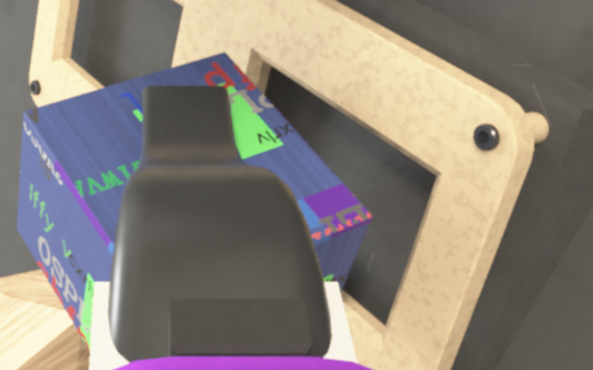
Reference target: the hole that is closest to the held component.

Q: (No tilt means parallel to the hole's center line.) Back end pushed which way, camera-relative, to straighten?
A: Toward the camera.
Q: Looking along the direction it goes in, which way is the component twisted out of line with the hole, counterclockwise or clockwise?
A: It's twisted 13° clockwise out of line.
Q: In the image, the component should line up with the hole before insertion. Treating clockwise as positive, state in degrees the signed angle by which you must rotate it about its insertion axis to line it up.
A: -13°
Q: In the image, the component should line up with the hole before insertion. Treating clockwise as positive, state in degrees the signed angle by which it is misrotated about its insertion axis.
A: +13°
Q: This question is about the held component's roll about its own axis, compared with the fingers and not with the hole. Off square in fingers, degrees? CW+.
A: +13°
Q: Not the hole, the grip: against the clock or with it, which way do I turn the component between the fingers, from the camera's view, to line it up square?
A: against
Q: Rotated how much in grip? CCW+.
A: -13°
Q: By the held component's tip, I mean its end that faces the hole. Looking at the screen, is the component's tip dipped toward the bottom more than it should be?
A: No
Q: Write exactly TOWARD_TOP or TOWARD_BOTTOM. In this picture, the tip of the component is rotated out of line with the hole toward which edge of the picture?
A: TOWARD_TOP
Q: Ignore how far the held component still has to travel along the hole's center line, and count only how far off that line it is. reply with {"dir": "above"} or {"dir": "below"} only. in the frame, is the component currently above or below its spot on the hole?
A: {"dir": "above"}
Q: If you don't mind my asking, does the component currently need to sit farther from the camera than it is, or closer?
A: farther
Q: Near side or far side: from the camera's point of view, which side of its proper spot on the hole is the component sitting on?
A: Near side
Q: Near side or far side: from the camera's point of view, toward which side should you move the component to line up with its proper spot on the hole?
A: Far side
